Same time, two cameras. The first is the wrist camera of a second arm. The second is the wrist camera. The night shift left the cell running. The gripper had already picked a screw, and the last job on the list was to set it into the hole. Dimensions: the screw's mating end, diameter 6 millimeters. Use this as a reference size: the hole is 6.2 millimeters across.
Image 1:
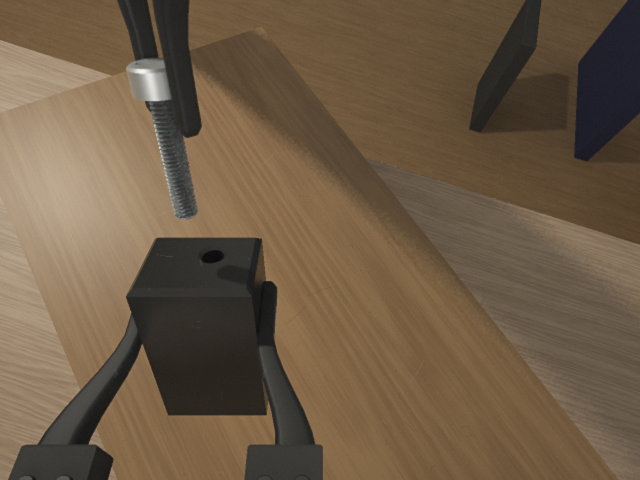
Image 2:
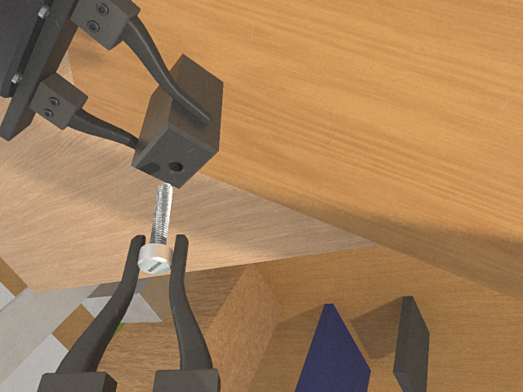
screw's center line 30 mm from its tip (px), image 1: (160, 92)
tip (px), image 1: (186, 214)
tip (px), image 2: (165, 187)
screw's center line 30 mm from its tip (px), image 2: (156, 251)
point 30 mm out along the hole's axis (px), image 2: (166, 222)
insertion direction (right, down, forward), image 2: [-0.03, -0.76, 0.65]
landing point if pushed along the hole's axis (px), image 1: (197, 264)
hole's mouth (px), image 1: (212, 254)
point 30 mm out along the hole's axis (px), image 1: (194, 156)
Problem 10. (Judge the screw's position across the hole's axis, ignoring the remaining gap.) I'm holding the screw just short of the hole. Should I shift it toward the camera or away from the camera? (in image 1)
I should shift it away from the camera.
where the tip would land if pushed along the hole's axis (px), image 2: (171, 159)
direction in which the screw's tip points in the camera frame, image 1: [0.01, 0.82, 0.57]
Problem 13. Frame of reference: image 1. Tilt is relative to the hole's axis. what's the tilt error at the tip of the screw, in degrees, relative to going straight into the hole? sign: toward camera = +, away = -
+2°
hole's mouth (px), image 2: (175, 168)
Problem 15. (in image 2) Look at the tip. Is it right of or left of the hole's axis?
left
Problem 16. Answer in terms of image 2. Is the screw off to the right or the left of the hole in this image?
The left
